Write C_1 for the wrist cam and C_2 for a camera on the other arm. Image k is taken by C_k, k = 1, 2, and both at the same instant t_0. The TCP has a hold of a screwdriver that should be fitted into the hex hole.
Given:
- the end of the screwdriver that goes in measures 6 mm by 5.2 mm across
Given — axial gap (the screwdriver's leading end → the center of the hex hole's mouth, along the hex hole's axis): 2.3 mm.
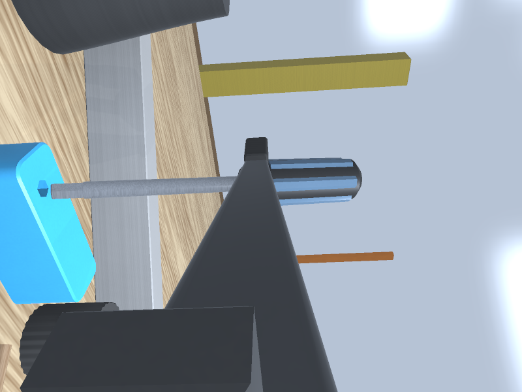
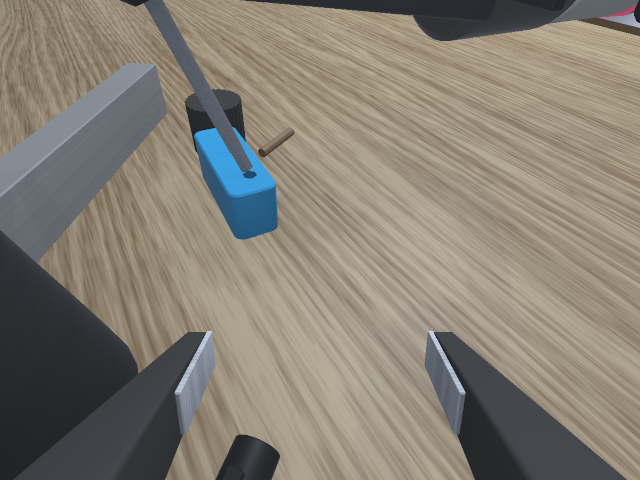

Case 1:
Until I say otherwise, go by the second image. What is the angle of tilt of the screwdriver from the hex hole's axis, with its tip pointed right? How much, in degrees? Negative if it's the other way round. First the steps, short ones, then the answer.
Tip at (247, 168)
50 mm back along its center line: (181, 52)
If it were straight, that would be at (232, 44)
The difference has a component of 52.6 px left
At about 2.96 px/mm, that's 52.6 / 2.96 = 17.8 mm
Its back end leans asin(17.8 / 50) = 21° that way, so its tip points right
=> +21
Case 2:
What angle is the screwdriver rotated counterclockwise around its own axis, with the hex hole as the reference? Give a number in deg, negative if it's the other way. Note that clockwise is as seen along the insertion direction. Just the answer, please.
-1
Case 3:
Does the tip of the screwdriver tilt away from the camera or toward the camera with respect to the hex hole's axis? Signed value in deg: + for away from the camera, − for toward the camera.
-6
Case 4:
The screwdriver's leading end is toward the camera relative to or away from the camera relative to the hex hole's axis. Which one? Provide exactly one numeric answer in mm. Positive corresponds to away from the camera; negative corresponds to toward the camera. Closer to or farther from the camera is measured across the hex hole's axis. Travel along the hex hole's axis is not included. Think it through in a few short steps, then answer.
The second image: tip at (247, 168), hex hole at (249, 174)
The first image: tip at (51, 191), hex hole at (43, 188)
Let g be the gap along the axis, d the offset away from the second image's camera, and s the offset to the right in the second image
s ≈ -0.9 mm
In the second image it looks 2.6 mm out along the axis: 0.83 g + 0.55 d = 2.6
In the first image it looks 1.1 mm across the axis (down is positive): 0.97 d + 0.24 s = 1.1
Solving: g = 2.2 mm, d = 1.4 mm
=> +1.4
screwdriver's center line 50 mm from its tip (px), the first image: (198, 185)
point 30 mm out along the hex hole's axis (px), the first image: (130, 184)
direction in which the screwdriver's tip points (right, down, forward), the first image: [-0.94, 0.05, -0.32]
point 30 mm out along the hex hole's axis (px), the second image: (242, 108)
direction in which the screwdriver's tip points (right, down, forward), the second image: [0.34, 0.70, 0.63]
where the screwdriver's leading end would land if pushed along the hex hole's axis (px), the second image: (247, 173)
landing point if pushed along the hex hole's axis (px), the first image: (45, 191)
